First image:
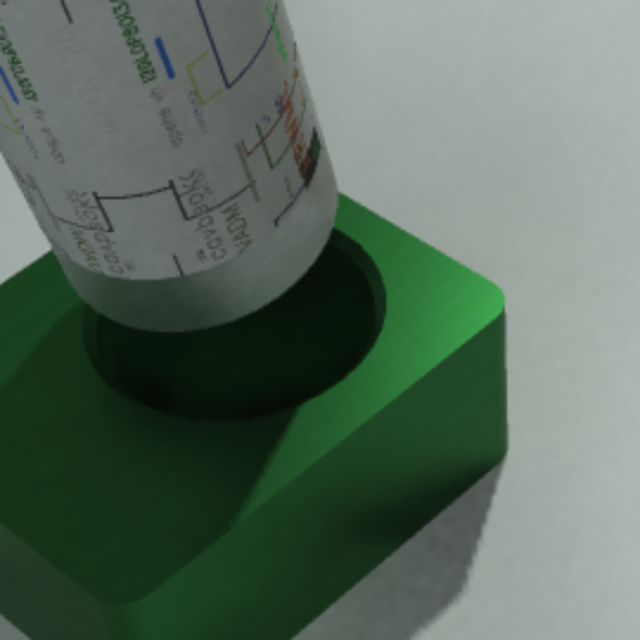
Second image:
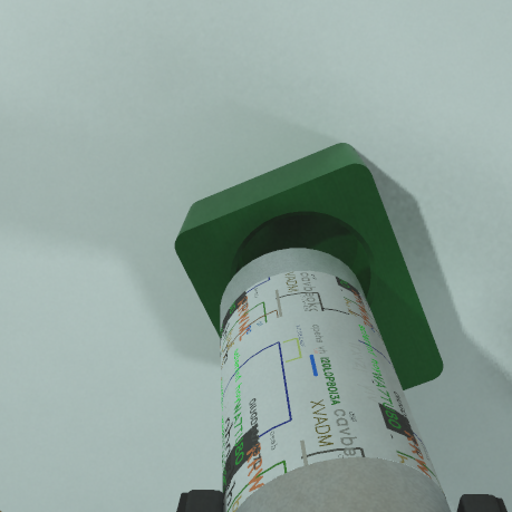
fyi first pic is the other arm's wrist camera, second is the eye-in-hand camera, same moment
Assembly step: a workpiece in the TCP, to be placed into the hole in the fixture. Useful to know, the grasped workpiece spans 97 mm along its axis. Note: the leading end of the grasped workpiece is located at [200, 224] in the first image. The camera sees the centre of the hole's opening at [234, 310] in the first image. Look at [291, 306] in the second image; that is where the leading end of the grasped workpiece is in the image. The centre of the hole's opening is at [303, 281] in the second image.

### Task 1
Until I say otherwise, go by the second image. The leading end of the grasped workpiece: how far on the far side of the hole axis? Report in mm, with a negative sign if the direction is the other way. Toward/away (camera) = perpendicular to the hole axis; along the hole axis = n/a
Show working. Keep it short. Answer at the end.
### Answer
The second image: leading end at [291, 306], hole at [303, 281]
The first image: leading end at [200, 224], hole at [234, 310]
Let g be the gap along the axis, d the offset away from the second image's camera, and s the offset to the right in the second image
s ≈ -4.9 mm
In the second image it looks 7.5 mm out along the axis: 0.42 g + 0.91 d + 0.03 s = 7.5
In the first image it looks 14.3 mm out along the axis: 0.75 g - 0.22 d - 0.63 s = 14.3
Solving: g = 15.3 mm, d = 1.3 mm
Answer: 1.3
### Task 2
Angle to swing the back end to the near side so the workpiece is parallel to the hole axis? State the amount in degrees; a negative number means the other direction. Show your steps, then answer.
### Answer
If it were straight, the workpiece would be seen about 27° from end-on
It's seen about 37° from end-on
Its back end leans 37 - 27 = 10° to the far side, so its leading end points to the near side
Answer: 10
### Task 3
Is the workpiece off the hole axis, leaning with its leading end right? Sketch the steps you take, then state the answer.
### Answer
Leading end at [291, 306]
50 mm back along its center line: [316, 428]
If it were straight, that would be at [299, 402]
The difference has a component of 14.2 px right
At about 4.08 px/mm, that's 14.2 / 4.08 = 3.5 mm
Its back end leans asin(3.5 / 50) = 4° that way, so its leading end points left
Answer: No
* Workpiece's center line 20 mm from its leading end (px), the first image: [164, 135]
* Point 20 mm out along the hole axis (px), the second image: [307, 308]
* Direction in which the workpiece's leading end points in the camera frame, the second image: [-0.11, -0.45, 0.88]
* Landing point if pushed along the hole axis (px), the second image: [290, 286]
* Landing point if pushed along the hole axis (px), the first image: [215, 296]
